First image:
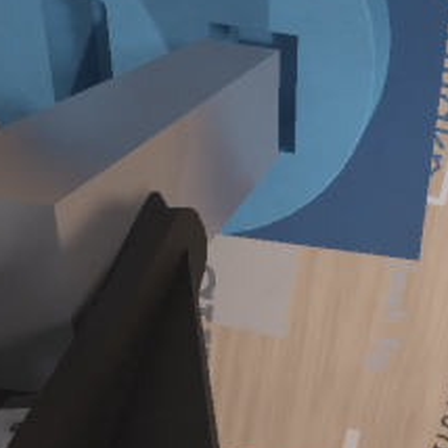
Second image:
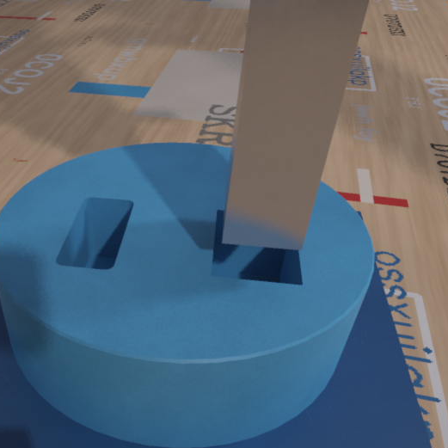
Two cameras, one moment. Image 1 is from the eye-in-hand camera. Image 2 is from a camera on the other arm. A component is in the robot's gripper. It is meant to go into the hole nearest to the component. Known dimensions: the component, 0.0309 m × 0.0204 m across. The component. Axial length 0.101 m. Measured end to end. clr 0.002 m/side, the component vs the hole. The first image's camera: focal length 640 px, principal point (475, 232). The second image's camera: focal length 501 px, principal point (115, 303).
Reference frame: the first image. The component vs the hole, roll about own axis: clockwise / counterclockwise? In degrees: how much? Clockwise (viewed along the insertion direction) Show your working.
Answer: Across its leading end, its midline runs from (240, 43) to (241, 153)
Matched to the hole, that would run from (240, 43) to (241, 153)
So it's rolled about 0°
So: 0°
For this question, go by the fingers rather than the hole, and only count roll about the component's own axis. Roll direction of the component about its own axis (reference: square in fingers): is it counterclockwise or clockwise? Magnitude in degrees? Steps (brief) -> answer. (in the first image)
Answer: Across its leading end, its midline runs from (240, 43) to (241, 153)
Square in the fingers, that would run from (231, 43) to (250, 154)
So it's rolled about 9° clockwise
So: 9° clockwise
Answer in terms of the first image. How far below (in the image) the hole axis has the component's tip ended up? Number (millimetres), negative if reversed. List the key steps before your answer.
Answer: Leading end at (241, 101), hole at (253, 90)
Gap along the axis ≈ 10.1 mm
Pushed straight in, it lands at (252, 91)
Its miss has a component of 1.1 px down in the image
Scale that way ≈ 3.48 px/mm
Offset = 1.1 / 3.48 = 0.3 mm
So: 0.3
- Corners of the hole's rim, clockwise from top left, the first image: (208, 21), (298, 35), (294, 153), (212, 142)
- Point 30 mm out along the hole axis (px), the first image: (216, 120)
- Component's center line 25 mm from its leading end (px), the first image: (207, 128)
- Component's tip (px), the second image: (260, 215)
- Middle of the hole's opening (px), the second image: (255, 243)
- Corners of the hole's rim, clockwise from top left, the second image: (217, 209), (294, 215), (302, 285), (211, 276)
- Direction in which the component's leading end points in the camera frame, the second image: [0.03, 0.74, 0.67]
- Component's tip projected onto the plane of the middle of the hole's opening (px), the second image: (254, 244)
